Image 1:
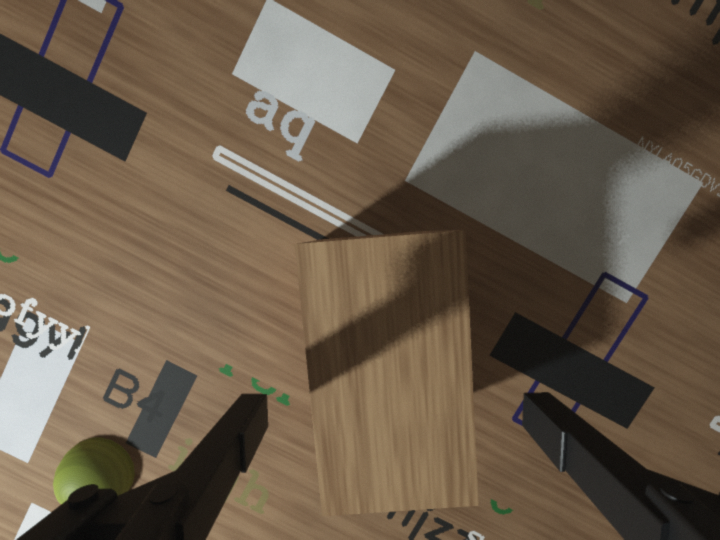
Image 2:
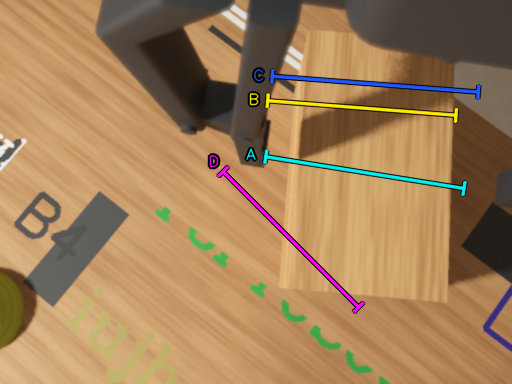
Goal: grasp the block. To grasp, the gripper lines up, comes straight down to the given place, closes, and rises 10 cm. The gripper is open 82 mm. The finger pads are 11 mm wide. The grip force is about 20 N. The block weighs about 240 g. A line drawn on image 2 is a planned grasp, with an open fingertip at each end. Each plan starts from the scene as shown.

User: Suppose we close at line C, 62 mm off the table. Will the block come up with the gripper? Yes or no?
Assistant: Yes

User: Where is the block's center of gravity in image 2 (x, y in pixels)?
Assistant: (357, 178)

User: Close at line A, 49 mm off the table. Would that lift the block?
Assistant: Yes

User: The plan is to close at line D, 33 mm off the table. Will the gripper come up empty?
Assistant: Yes
